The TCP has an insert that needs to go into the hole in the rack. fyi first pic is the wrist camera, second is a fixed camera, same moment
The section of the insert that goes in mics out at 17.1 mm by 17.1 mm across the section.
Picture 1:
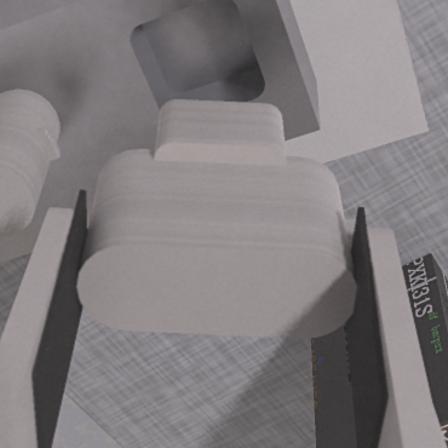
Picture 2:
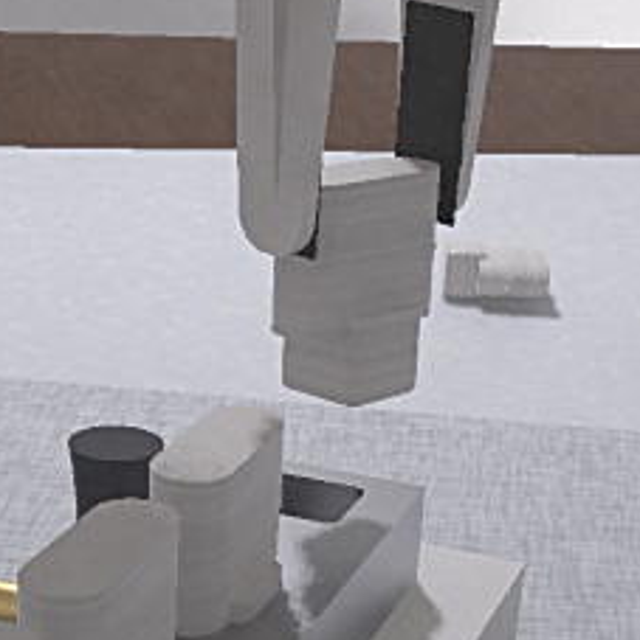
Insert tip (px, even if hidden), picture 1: (218, 155)
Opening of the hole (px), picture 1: (198, 62)
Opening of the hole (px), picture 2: (303, 497)
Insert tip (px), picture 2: (348, 387)
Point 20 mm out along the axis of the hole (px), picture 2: (310, 385)
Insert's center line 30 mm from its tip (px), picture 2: (358, 204)
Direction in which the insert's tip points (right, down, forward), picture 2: [-0.05, 0.91, 0.40]
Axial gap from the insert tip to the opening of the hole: 20.0 mm
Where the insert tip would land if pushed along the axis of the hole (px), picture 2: (340, 499)
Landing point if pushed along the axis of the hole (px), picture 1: (223, 92)
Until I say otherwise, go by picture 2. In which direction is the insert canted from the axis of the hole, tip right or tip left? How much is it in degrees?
Right, 1°
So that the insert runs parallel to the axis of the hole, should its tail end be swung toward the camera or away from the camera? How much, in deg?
Toward, 3°
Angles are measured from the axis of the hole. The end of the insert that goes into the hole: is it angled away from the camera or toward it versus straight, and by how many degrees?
Toward the camera, 3°
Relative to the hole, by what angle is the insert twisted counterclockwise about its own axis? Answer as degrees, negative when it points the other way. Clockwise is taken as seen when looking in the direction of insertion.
-24
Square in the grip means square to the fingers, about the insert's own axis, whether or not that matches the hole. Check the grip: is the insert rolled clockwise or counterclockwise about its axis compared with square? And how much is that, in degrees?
0°
